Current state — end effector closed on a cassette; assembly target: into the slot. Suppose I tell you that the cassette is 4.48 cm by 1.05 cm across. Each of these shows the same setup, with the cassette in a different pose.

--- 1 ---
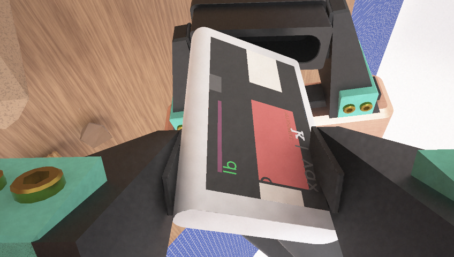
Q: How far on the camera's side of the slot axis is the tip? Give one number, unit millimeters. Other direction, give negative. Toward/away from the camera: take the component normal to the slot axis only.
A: 2
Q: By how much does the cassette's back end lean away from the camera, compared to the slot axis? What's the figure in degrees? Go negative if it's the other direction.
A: 1
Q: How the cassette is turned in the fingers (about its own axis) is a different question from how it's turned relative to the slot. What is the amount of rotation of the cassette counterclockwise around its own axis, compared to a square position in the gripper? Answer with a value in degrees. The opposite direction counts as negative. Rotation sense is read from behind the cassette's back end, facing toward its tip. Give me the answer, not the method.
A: -25
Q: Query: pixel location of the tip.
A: x=247, y=54
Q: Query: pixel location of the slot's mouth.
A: x=260, y=51

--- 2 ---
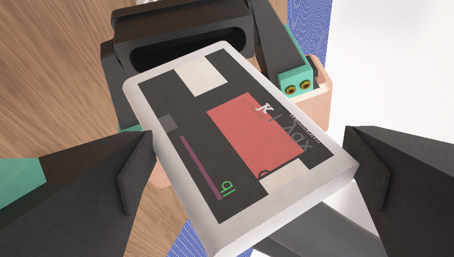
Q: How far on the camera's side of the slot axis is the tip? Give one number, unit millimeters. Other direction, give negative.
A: -1
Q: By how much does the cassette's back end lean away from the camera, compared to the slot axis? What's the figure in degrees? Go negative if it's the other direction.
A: -1
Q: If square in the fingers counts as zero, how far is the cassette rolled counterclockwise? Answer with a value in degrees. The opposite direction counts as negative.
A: 4
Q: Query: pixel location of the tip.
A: x=179, y=69
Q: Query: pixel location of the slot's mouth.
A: x=189, y=51

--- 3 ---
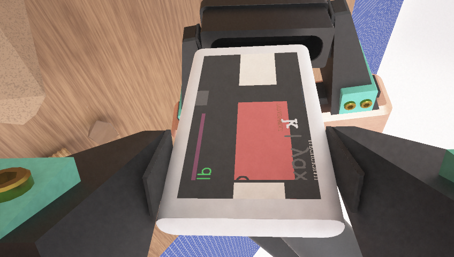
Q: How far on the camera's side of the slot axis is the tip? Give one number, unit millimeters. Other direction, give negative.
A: 5
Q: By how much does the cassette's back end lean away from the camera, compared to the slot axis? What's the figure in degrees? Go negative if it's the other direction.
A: -2
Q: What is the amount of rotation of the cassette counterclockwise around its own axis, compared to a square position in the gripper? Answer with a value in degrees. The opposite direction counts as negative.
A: 3
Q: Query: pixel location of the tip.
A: x=250, y=58
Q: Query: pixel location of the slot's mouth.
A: x=266, y=50

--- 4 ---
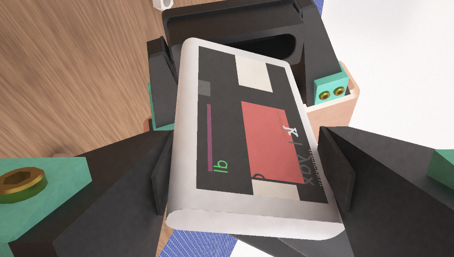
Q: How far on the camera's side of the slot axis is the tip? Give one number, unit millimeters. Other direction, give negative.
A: 2
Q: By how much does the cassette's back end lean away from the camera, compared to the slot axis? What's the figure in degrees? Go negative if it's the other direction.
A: -7
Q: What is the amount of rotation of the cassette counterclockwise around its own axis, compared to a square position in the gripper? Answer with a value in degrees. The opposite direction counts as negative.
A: -20
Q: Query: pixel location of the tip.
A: x=237, y=60
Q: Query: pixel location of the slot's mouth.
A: x=241, y=55

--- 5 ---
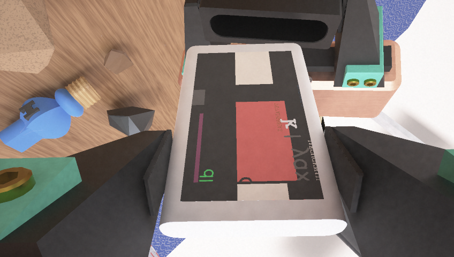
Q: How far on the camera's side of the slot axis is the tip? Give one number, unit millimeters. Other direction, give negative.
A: 0
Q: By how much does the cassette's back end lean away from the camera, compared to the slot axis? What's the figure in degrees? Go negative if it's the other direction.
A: -18
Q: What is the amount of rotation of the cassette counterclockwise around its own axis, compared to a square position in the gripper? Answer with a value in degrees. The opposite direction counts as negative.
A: 0
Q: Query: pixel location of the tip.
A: x=243, y=55
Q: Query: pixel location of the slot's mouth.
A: x=267, y=29

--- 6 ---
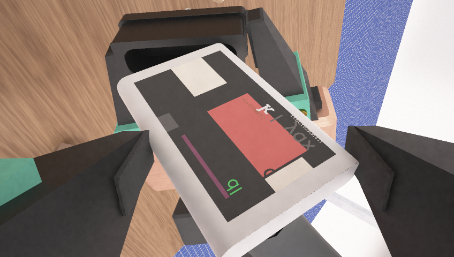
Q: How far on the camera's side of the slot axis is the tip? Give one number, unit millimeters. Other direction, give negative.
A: 4
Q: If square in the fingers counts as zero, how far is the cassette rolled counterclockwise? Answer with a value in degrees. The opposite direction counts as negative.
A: -1
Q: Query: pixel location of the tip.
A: x=175, y=70
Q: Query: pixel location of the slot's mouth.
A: x=180, y=60
